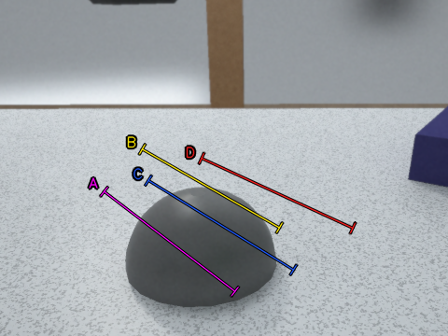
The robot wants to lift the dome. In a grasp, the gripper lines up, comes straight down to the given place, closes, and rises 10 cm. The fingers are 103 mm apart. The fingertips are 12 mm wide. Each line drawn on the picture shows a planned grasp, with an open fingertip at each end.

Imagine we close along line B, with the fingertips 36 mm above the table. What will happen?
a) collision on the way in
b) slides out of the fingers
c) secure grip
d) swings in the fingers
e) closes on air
e
